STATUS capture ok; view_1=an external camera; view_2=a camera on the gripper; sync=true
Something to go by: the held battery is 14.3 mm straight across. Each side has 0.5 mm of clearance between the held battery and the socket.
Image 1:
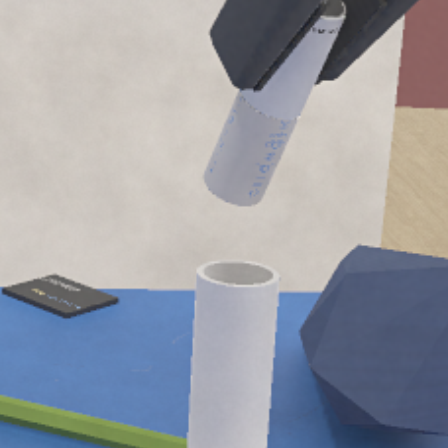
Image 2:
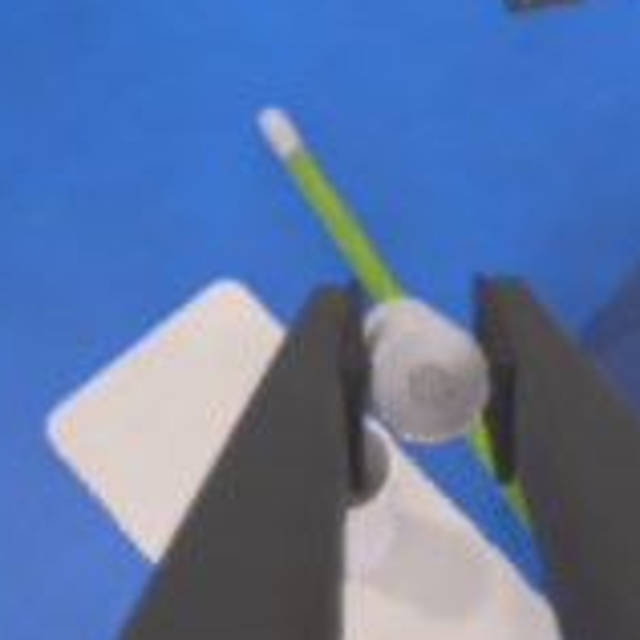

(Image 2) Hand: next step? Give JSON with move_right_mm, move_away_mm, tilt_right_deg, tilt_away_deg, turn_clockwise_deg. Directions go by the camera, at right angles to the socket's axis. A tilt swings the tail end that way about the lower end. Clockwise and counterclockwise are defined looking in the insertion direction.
{"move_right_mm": -9.8, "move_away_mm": -16.9, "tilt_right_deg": -2, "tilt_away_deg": 26, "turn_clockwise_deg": 0}
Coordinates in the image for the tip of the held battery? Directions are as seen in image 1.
[232, 186]
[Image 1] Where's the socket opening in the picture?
[238, 273]
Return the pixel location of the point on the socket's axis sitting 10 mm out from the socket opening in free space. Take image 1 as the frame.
[241, 229]
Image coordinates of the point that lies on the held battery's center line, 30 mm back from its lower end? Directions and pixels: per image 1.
[280, 78]
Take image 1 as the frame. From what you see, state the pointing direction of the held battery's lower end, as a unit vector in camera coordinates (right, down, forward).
[-0.38, 0.67, 0.64]
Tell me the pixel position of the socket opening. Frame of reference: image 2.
[344, 464]
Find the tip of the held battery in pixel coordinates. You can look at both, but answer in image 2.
[402, 341]
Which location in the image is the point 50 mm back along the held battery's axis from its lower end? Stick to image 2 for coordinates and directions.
[429, 382]
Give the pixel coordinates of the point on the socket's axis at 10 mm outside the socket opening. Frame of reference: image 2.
[342, 449]
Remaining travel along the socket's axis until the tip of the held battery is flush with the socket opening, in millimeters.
13.9 mm
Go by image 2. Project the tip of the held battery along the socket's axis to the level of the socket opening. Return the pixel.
[400, 368]
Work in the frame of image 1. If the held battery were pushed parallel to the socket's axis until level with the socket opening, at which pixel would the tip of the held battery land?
[229, 245]
